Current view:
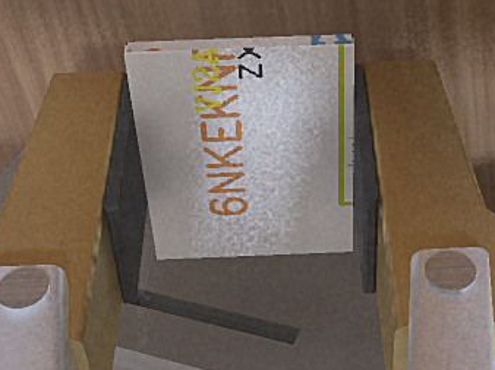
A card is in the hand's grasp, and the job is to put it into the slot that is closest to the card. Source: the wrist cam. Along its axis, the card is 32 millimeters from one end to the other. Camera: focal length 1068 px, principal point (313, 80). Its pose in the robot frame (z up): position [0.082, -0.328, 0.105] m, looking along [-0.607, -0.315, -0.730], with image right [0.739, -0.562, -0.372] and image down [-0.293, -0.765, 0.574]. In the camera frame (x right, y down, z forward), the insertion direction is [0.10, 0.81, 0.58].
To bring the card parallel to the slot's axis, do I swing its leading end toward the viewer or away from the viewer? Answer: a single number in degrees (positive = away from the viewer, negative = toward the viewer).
-4
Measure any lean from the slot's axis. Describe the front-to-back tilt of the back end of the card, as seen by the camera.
Leaning toward the camera
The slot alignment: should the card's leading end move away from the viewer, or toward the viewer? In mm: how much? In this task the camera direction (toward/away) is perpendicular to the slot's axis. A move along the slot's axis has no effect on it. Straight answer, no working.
2.0 mm away
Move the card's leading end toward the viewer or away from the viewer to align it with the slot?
away
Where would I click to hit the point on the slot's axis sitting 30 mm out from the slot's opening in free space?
(169, 137)
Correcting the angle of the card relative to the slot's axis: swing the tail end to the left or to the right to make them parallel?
left
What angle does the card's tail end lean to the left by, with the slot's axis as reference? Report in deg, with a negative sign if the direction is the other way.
-4
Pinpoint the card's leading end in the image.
(255, 250)
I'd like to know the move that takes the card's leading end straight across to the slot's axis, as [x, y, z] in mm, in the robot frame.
[-6.0, 3.6, 2.3]
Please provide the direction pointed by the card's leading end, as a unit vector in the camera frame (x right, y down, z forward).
[0.02, 0.78, 0.63]
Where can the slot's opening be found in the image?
(211, 315)
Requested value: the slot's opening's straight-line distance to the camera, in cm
14.4 cm
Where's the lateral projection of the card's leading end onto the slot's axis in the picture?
(196, 251)
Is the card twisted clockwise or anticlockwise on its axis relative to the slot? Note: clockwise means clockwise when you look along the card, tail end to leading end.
anticlockwise
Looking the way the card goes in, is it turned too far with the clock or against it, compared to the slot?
Against it
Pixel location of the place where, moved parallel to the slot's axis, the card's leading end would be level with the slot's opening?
(267, 314)
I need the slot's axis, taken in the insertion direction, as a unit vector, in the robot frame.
[-0.51, -0.86, 0.00]
